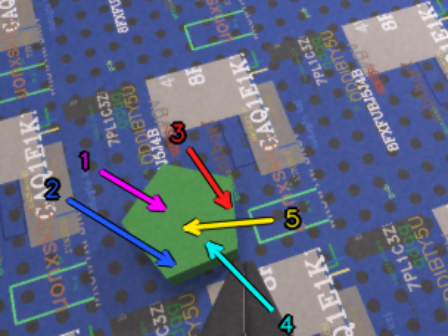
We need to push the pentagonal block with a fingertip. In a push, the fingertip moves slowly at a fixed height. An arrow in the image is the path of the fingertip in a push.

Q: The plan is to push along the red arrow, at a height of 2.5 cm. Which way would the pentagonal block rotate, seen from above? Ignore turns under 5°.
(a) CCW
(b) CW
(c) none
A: b

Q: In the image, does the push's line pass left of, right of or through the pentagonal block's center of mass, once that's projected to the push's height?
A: Right of it

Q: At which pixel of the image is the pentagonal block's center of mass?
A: [186, 222]

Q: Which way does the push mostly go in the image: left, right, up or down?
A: down

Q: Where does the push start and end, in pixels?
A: From [189, 149] to [228, 206]
